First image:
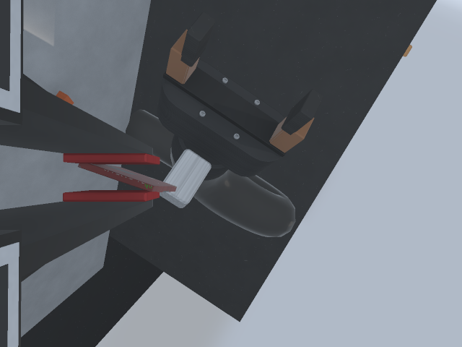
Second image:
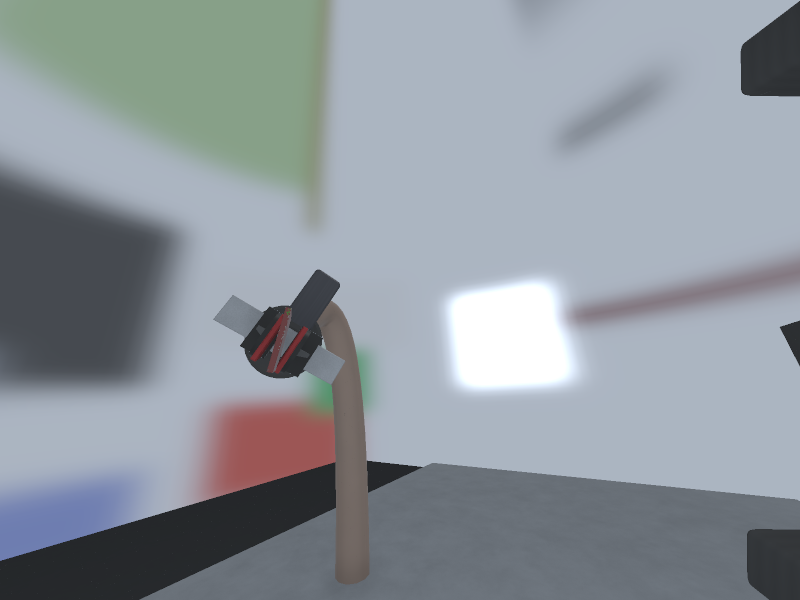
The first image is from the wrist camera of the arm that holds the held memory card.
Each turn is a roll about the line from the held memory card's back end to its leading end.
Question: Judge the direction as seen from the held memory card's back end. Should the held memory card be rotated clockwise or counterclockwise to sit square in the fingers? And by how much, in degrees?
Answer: 19 degrees counterclockwise
